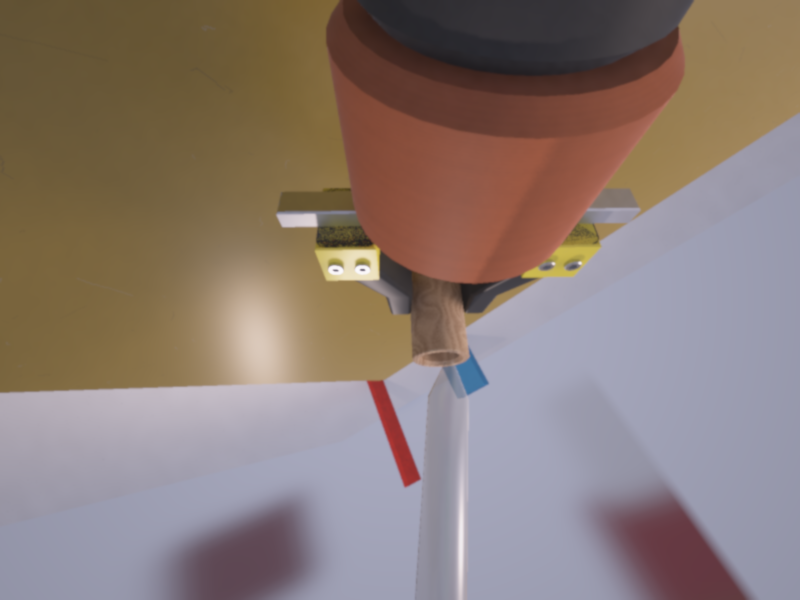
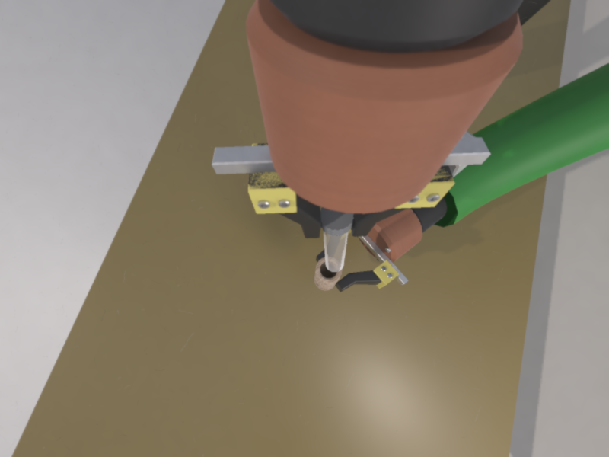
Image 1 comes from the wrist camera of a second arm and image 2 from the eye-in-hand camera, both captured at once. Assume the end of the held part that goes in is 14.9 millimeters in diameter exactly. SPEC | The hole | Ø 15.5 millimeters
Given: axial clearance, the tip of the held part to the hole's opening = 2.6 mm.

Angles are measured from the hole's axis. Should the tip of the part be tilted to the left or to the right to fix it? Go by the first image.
The tip should be tilted to the left.

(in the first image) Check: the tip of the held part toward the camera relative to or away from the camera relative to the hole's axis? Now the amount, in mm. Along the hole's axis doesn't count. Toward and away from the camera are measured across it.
3 mm toward

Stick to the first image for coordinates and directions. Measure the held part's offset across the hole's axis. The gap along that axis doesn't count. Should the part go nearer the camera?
No

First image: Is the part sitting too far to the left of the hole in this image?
No

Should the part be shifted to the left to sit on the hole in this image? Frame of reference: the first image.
Yes
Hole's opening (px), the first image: (440, 359)
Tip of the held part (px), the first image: (449, 362)
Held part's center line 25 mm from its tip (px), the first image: (446, 431)
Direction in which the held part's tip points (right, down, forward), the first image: [0.11, -0.88, 0.46]
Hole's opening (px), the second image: (328, 269)
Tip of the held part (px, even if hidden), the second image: (334, 268)
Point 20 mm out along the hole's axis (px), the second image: (331, 263)
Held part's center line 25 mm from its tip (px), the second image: (334, 258)
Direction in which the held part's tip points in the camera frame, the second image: [0.10, 0.48, 0.87]
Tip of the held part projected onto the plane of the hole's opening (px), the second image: (334, 269)
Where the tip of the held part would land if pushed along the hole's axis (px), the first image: (448, 356)
